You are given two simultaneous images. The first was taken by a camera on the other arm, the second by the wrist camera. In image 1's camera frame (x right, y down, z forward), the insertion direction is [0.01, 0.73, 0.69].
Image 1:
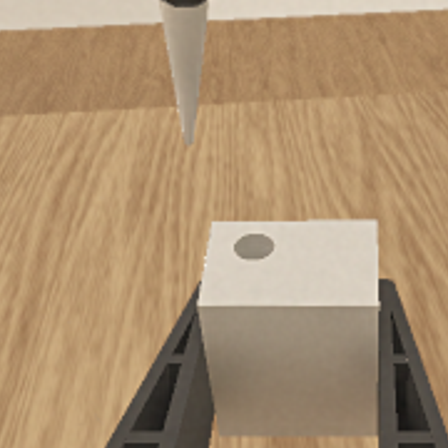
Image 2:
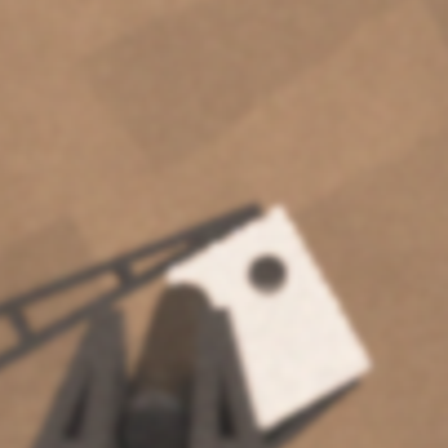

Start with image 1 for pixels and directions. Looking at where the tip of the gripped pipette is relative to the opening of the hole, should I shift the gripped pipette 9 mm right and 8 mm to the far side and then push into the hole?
No. Tilt the gripped pipette's tail end 5° left and 4° to the far side, pivoting on its tip. Then make that move, and slide it straight in.
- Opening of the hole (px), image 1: (254, 246)
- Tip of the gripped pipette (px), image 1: (188, 142)
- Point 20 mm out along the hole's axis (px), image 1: (244, 157)
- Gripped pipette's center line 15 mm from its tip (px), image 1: (185, 59)
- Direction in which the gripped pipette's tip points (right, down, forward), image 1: [-0.10, 0.69, 0.72]
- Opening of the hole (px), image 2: (267, 274)
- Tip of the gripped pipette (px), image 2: (192, 276)
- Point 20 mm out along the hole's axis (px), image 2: (267, 282)
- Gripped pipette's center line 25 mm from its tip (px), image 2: (184, 307)
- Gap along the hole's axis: 29 mm
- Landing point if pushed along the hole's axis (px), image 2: (200, 265)
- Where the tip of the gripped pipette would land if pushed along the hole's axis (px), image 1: (209, 281)
